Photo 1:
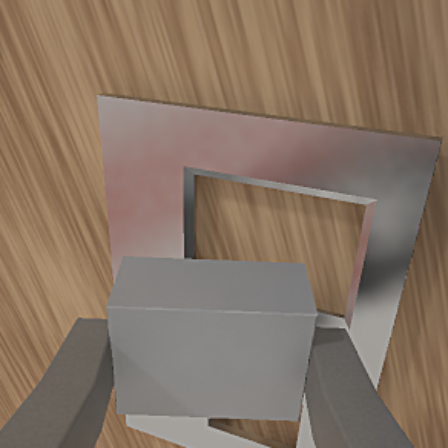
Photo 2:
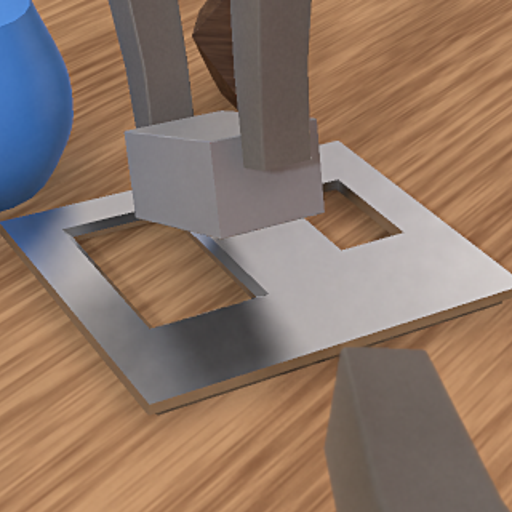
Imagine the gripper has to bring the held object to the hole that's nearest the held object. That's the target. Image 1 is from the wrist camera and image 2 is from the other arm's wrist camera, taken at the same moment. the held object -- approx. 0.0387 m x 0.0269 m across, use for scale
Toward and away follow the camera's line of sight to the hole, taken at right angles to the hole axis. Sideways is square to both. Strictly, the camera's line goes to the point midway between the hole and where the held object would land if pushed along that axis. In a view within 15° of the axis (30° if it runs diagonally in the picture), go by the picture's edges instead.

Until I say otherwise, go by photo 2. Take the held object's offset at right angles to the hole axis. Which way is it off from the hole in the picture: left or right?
Right
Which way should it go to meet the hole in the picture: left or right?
Left
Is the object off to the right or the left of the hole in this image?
The right
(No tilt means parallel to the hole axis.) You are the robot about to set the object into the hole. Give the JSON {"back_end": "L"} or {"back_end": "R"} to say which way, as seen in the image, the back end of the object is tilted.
{"back_end": "L"}
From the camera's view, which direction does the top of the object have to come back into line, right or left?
Right
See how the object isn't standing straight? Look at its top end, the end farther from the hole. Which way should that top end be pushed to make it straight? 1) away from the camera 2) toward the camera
2
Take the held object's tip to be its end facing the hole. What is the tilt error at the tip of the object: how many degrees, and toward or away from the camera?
20° toward the camera
